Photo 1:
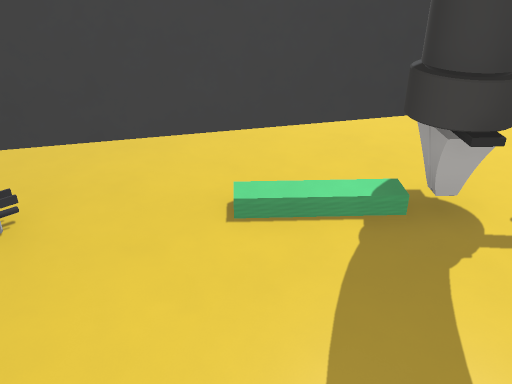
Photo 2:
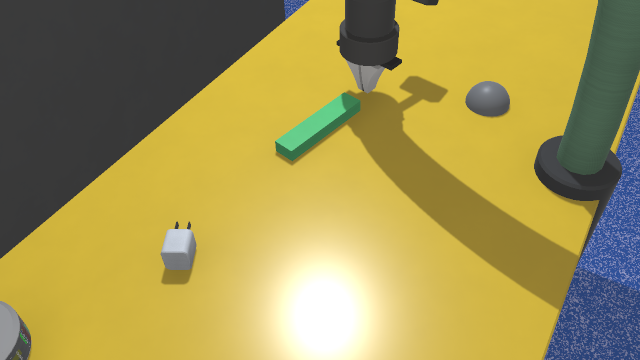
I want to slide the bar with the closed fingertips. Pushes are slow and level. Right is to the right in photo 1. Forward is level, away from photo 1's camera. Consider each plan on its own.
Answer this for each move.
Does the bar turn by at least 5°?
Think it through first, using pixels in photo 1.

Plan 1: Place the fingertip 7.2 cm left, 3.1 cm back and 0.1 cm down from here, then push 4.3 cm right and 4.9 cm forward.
Center of mass: [318, 197]
Path: [353, 213] to [396, 182]
Looking along the push, its line passes 3.4 cm right of the center of mass.
Pushing on the right turns it counterclockwise.
Answer: Yes

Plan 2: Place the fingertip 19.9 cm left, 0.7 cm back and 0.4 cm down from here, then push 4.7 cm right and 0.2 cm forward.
Center of mass: [318, 197]
Path: [176, 202] to [240, 200]
The line of the push goes through the center of mass.
That leaves almost no lever to turn it.
Answer: No

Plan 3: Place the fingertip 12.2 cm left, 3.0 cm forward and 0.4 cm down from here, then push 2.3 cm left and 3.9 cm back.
Center of mass: [318, 197]
Path: [277, 179] to [248, 203]
Looking along the push, its line passes 4.2 cm right of the center of mass.
Pushing on the right turns it counterclockwise.
Answer: Yes

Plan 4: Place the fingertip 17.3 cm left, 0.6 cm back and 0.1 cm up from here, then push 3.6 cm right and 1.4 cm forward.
Center of mass: [318, 197]
Path: [210, 195] to [258, 186]
Looking along the push, its line passes 2.7 cm left of the center of mass.
Pushing on the left turns it clockwise.
Answer: Yes

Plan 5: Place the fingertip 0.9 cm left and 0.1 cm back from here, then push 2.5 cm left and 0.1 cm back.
Center of mass: [318, 197]
Path: [430, 192] to [396, 193]
Looking along the push, its line passes 0.1 cm left of the center of mass.
That leaves almost no lever to turn it.
Answer: No
